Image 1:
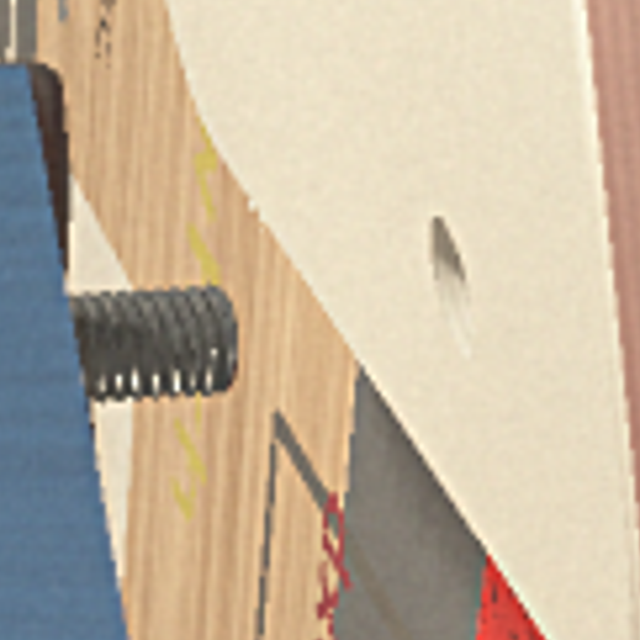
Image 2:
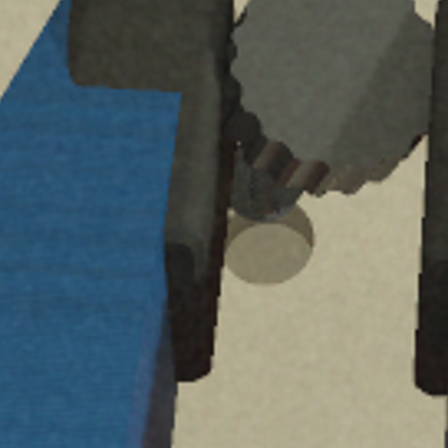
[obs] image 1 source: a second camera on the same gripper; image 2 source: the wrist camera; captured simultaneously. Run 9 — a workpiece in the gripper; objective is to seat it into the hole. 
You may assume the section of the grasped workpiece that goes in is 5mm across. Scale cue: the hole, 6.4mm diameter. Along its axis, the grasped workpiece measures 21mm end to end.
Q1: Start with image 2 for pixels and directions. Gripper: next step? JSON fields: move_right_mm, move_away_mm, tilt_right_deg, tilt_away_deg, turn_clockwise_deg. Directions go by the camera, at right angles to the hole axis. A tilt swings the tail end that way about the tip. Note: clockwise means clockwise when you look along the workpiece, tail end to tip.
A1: {"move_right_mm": 0.0, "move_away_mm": -0.1, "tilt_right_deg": -14, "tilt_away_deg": 2, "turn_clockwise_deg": 0}

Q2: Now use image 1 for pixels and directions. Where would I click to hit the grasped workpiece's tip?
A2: (221, 339)

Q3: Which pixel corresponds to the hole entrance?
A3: (451, 287)

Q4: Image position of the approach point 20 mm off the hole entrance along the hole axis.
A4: (9, 388)

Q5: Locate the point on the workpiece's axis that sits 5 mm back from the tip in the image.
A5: (112, 346)

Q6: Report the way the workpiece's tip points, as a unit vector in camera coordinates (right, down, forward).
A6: [0.95, -0.08, 0.31]

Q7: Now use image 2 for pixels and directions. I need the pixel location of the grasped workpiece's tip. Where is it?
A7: (259, 185)

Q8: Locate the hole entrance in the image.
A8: (266, 239)

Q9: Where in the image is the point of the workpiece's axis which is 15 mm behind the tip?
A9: (314, 103)

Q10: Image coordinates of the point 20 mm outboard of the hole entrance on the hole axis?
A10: (253, 132)

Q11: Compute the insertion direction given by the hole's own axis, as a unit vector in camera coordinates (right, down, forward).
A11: [-0.06, 0.31, 0.95]

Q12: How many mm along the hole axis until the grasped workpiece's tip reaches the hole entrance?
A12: 10.5 mm

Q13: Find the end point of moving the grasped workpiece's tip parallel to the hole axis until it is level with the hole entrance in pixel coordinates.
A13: (265, 238)

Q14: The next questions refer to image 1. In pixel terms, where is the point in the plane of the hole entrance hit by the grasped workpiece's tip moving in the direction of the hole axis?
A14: (451, 287)

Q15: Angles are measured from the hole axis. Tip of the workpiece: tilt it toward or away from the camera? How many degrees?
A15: Toward, 11.3°

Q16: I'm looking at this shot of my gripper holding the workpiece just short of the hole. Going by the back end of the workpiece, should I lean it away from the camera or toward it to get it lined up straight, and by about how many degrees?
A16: Away from the camera, 11.3°
